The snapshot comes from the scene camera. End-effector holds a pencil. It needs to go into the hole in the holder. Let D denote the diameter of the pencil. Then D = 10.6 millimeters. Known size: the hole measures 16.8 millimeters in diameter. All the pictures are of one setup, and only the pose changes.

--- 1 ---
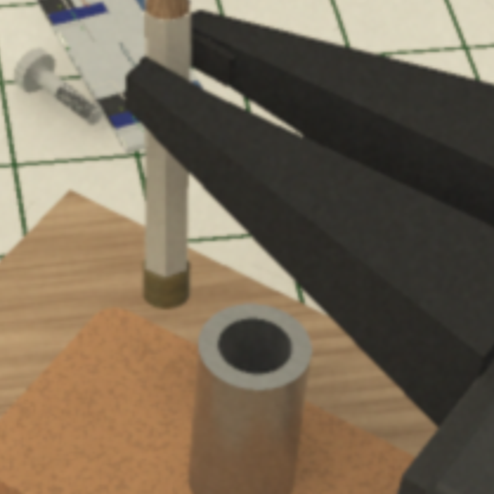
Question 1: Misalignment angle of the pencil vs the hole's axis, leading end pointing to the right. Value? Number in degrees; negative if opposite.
3
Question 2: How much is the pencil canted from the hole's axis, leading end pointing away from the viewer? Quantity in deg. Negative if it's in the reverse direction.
-7
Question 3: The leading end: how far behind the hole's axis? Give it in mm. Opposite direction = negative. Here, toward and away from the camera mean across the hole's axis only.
5.2
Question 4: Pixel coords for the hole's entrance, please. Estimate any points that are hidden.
[255, 345]
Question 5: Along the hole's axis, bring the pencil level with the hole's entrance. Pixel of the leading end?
[164, 320]
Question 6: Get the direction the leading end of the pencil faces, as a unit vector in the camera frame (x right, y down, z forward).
[0.02, 0.81, 0.59]

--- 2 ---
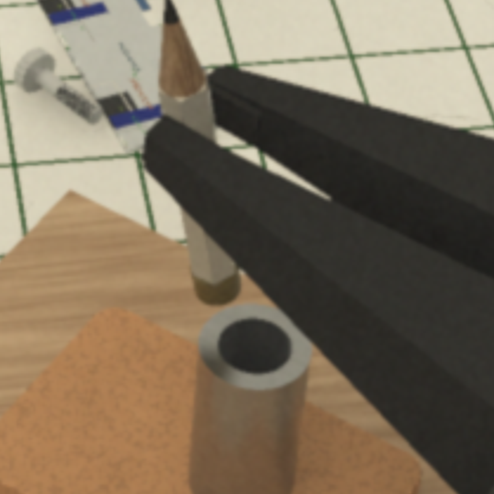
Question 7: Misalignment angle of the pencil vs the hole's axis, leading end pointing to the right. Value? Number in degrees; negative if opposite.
8
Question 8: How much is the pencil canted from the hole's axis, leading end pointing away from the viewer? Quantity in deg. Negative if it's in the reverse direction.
12
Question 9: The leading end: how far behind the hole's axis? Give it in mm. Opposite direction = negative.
5.0
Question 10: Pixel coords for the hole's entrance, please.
[255, 345]
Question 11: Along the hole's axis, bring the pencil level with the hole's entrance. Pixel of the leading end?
[214, 325]
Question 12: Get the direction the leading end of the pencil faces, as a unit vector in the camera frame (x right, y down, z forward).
[0.14, 0.58, 0.80]

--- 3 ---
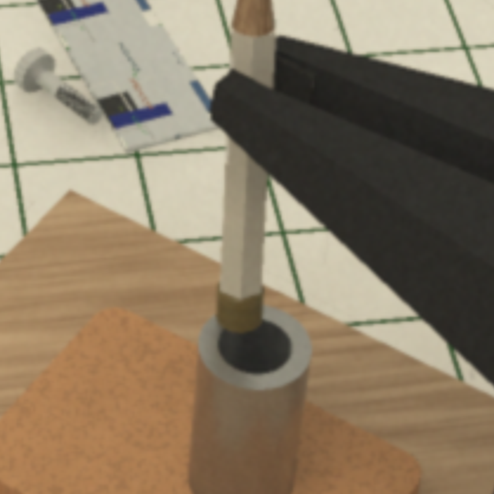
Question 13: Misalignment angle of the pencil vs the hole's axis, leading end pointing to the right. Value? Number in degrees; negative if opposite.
2
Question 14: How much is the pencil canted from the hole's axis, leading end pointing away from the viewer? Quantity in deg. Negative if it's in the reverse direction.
-10
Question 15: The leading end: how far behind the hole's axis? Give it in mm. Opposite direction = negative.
5.9
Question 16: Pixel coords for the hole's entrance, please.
[255, 345]
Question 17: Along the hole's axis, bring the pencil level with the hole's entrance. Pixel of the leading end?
[238, 324]
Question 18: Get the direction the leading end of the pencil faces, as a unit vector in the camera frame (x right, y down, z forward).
[0.00, 0.84, 0.55]

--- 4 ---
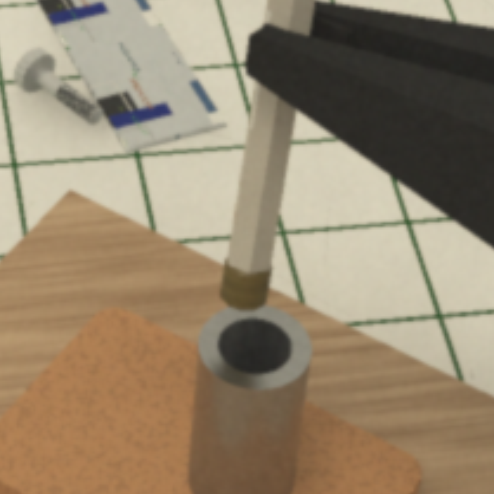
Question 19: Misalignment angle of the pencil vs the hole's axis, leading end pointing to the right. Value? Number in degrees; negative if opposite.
-3
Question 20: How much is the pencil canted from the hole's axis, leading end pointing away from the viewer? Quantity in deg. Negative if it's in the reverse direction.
-16
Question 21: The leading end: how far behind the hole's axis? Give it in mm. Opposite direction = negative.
2.0
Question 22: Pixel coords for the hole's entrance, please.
[255, 345]
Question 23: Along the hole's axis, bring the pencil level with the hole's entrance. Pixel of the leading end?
[239, 337]
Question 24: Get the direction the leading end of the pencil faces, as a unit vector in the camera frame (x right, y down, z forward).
[-0.10, 0.88, 0.47]

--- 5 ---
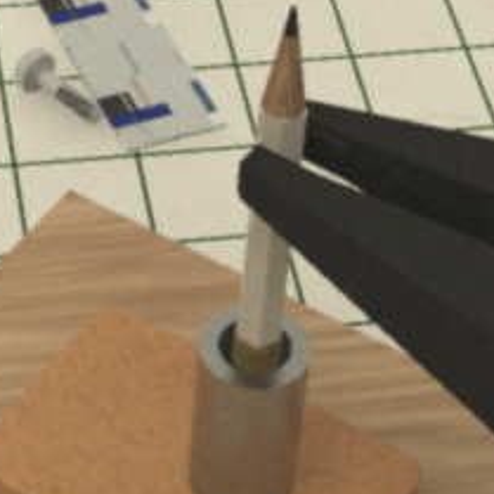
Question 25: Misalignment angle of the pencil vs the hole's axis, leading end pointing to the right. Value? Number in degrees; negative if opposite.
0
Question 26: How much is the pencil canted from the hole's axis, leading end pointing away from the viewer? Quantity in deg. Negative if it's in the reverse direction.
0
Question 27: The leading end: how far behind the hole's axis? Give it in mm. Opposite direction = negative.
-4.4
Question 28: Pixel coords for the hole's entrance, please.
[255, 345]
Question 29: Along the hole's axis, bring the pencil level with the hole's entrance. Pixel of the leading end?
[255, 360]
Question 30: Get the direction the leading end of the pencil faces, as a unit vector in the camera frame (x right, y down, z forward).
[-0.02, 0.73, 0.68]

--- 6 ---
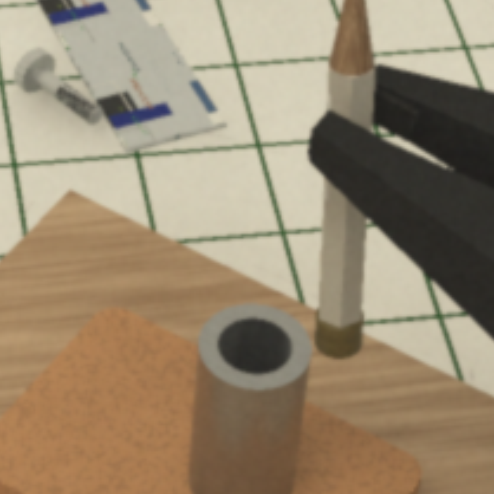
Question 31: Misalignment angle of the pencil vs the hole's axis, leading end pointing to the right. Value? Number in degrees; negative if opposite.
4
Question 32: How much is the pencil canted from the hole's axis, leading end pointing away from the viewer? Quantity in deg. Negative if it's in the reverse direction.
-6
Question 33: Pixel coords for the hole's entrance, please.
[255, 345]
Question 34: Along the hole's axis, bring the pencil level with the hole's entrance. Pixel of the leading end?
[337, 350]
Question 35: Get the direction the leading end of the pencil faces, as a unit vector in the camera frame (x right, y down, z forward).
[0.04, 0.80, 0.60]

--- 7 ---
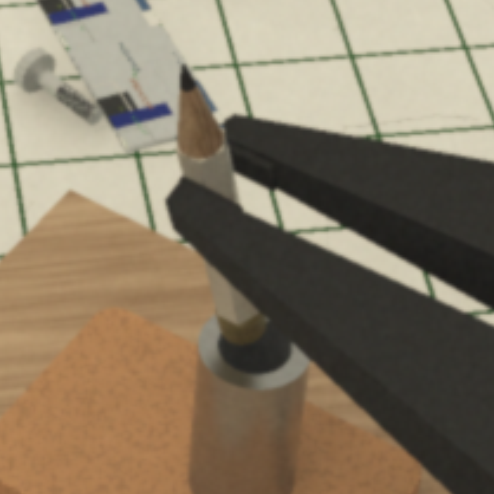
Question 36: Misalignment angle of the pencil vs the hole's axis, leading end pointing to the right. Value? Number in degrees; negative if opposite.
9
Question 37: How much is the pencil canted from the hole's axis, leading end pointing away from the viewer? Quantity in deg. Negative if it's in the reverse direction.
15
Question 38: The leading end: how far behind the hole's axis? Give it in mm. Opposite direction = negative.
1.6
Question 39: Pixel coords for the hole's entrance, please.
[255, 345]
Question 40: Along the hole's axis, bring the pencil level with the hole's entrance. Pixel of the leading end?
[241, 339]
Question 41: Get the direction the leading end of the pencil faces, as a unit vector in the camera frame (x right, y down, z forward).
[0.17, 0.54, 0.82]

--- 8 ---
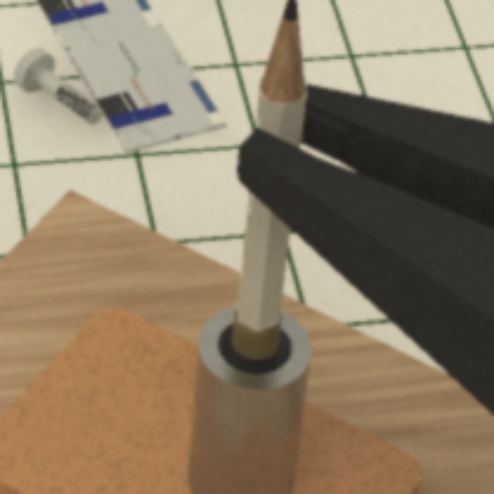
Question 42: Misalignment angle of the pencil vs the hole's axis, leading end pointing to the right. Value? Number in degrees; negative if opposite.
0
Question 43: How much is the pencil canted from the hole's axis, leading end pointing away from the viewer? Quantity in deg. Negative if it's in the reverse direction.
0
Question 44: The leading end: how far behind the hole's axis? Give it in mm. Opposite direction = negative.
0.0
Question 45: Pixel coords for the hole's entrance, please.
[255, 345]
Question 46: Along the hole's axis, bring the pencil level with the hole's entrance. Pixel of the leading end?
[255, 345]
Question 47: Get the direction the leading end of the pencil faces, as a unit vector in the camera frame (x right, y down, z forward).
[-0.02, 0.73, 0.68]
